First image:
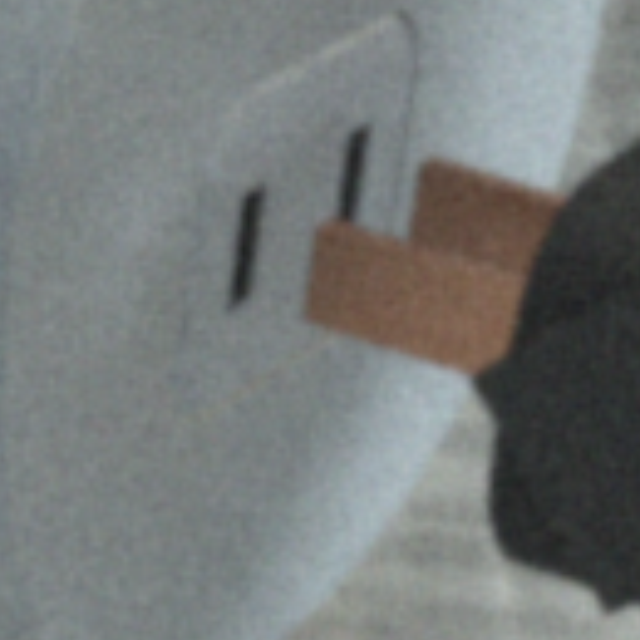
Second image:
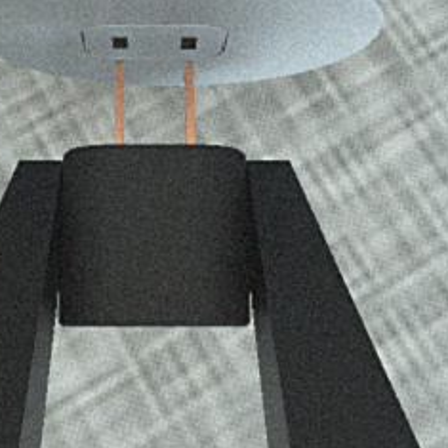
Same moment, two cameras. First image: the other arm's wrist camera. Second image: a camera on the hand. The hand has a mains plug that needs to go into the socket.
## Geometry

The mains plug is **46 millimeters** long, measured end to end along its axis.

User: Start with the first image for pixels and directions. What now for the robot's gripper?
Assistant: It's lined up and straight, so push it straight in.
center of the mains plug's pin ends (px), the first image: (364, 235)
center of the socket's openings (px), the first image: (299, 215)
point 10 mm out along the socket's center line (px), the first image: (447, 263)
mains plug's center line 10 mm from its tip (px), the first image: (515, 283)
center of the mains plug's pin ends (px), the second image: (154, 66)
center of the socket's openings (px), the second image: (154, 43)
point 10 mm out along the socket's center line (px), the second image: (154, 95)
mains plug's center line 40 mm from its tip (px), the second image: (154, 291)
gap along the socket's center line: 4.4 mm
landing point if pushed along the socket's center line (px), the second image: (154, 43)
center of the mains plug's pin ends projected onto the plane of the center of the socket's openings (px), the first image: (300, 215)
